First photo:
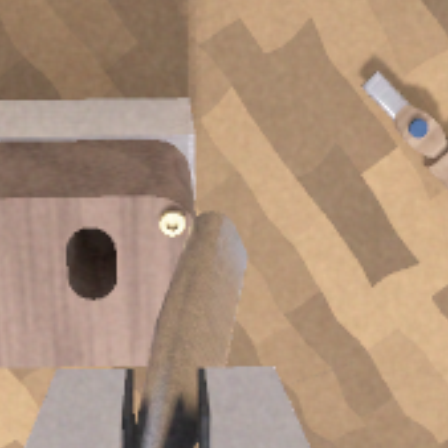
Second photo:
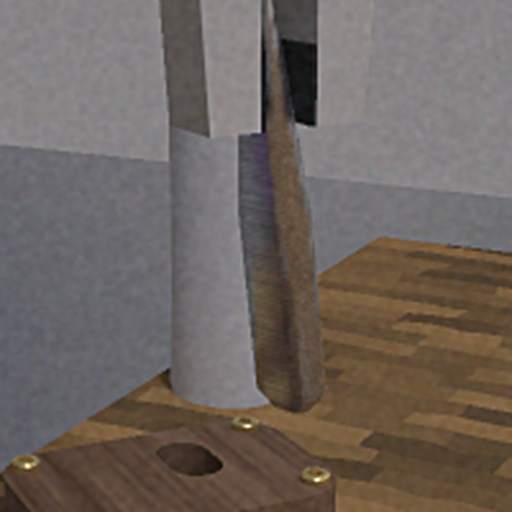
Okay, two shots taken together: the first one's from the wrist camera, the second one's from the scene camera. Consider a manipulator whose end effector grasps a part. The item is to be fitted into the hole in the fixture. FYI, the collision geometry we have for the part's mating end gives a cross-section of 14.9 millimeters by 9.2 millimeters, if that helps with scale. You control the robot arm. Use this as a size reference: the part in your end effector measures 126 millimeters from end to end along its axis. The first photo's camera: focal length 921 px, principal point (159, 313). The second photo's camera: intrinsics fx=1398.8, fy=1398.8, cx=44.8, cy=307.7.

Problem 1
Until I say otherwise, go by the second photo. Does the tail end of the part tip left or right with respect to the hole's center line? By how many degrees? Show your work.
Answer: Leading end at (292, 403)
50 mm back along its center line: (271, 177)
If it were straight, that would be at (298, 161)
The difference has a component of 27.8 px left
At about 5.36 px/mm, that's 27.8 / 5.36 = 5.2 mm
Its tail end leans asin(5.2 / 50) = 6° that way, so its leading end points right
Answer: Left, 6°
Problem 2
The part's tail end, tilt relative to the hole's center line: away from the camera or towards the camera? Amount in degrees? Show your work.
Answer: If it were straight, the part would be seen about 68° from end-on
It's seen about 58° from end-on
Its tail end leans 68 - 58 = 10° towards the camera, so its leading end points away from the camera
Answer: Towards, 10°
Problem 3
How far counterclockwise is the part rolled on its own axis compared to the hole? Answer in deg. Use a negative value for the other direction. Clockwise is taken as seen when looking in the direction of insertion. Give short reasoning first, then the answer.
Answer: Across its leading end, its midline runs from (274, 398) to (310, 409)
Matched to the hole, that would run from (281, 394) to (303, 413)
So it's rolled about 24° counterclockwise
Answer: 24
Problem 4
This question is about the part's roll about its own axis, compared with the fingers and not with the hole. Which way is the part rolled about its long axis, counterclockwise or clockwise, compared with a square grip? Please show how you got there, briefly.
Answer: Across its leading end, its midline runs from (274, 398) to (310, 409)
Square in the fingers, that would run from (281, 394) to (303, 413)
So it's rolled about 25° counterclockwise
Answer: Counterclockwise
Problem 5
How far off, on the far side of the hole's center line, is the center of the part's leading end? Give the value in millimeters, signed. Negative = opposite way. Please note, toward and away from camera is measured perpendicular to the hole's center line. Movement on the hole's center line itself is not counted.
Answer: 18.8
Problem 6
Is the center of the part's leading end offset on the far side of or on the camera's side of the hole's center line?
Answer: Far side
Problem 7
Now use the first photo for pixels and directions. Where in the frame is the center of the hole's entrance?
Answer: (91, 264)
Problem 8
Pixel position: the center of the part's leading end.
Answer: (221, 236)
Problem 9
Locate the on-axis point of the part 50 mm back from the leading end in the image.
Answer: (183, 370)
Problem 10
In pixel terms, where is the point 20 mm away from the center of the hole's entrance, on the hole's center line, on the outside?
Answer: (84, 300)
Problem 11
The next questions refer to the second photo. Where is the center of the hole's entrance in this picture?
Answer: (189, 458)
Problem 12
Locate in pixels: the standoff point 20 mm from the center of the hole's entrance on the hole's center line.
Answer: (189, 361)
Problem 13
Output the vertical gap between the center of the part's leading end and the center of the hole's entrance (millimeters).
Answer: 4.3 mm
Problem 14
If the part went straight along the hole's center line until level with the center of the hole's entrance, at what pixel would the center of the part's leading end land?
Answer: (291, 423)
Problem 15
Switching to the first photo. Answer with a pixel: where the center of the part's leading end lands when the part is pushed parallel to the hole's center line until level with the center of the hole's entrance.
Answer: (219, 230)
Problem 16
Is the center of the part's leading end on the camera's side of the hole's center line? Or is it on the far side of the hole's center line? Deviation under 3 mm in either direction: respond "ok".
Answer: Camera's side
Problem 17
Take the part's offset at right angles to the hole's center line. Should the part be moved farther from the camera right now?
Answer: Yes
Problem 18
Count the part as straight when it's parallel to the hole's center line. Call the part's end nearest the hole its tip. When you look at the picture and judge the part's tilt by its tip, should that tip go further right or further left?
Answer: The tip should go further left.
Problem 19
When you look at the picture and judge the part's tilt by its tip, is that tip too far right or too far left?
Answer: The tip is too far right.
